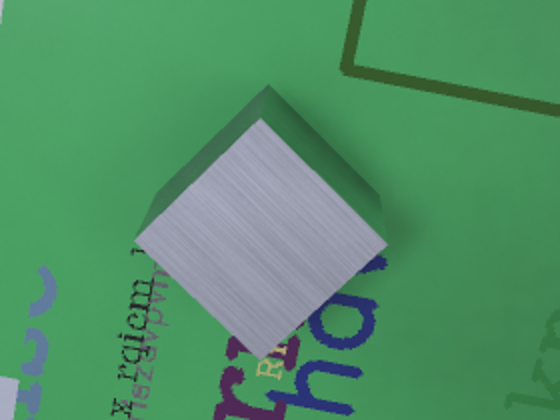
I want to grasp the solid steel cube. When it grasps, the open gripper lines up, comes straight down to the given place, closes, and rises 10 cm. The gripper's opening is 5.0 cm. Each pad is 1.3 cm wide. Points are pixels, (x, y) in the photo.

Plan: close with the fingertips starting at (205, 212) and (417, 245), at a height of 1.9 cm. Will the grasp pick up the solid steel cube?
No
